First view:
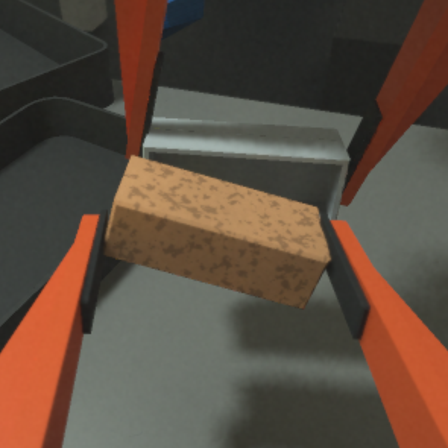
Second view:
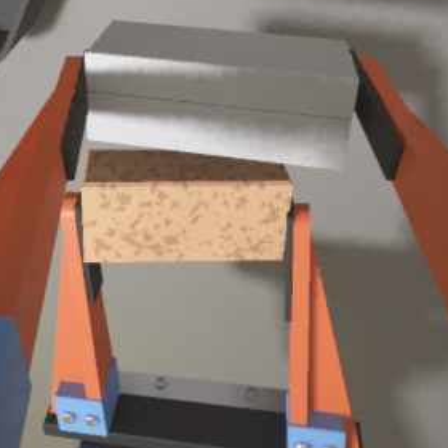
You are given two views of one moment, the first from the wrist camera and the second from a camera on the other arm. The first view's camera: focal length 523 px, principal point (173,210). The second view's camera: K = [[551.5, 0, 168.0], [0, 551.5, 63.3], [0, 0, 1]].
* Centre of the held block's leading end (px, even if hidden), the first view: (216,204)
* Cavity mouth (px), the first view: (241,187)
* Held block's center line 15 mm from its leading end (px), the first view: (214,233)
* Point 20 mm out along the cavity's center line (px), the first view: (241,222)
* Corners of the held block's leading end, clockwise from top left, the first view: (134,157), (312,207), (292,249), (123,202)
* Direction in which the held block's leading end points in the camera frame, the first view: [0.10, -0.52, 0.85]
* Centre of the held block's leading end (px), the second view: (185,164)
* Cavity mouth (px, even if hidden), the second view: (215,130)
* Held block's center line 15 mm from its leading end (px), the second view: (183,209)
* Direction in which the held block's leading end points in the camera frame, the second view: [0.03, -0.92, -0.40]
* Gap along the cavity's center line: 11.6 mm
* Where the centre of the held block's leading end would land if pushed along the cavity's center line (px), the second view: (187,127)
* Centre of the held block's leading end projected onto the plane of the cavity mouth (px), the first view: (217,186)
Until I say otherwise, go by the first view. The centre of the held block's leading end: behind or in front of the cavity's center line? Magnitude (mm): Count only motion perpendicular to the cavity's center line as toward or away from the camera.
0.5 mm in front
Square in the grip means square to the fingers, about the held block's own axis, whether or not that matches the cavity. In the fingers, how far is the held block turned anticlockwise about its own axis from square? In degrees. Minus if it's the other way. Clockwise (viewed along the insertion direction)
-13
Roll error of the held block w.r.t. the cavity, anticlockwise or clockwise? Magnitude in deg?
13 degrees clockwise
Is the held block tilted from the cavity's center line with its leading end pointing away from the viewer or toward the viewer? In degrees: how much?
0 degrees
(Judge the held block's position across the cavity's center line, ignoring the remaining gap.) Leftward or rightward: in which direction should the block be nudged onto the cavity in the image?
Rightward
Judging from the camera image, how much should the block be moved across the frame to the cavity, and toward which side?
7.4 mm toward the right
